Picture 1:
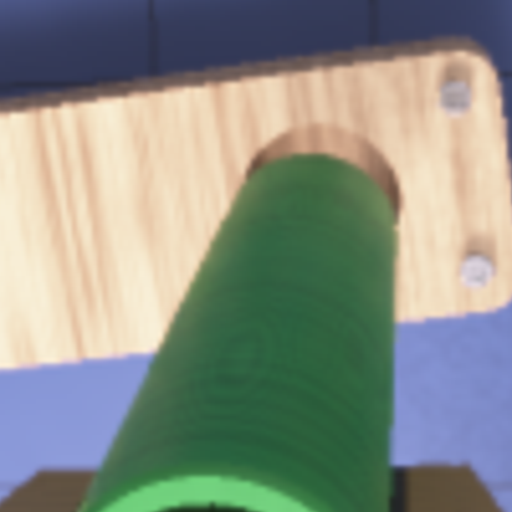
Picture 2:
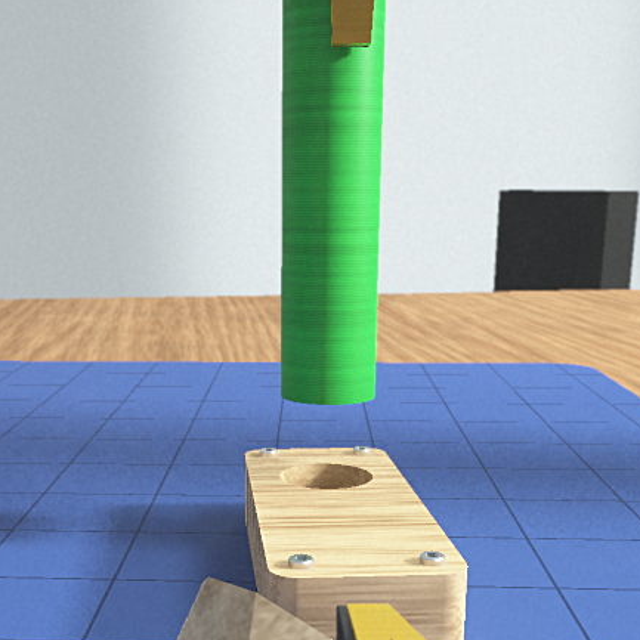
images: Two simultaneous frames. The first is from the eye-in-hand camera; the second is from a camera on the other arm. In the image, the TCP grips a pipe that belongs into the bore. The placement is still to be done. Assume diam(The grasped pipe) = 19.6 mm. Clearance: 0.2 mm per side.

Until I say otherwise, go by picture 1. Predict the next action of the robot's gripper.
It's lined up and straight, so push it straight in.
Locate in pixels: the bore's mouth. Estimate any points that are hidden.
(320, 203)
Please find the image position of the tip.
(310, 238)
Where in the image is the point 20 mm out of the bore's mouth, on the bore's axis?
(308, 244)
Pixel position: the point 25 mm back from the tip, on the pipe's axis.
(294, 303)
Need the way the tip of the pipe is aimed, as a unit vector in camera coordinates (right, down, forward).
[0.00, -0.26, 0.97]
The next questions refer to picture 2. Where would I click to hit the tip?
(327, 395)
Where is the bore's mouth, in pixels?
(326, 475)
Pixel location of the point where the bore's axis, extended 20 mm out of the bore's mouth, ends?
(327, 383)
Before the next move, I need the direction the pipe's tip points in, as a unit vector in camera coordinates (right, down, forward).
[0.01, 0.97, 0.26]
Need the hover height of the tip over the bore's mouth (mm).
17
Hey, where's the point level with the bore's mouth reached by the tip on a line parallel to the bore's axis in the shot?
(326, 475)
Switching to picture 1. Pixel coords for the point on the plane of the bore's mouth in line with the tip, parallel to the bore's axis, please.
(320, 203)
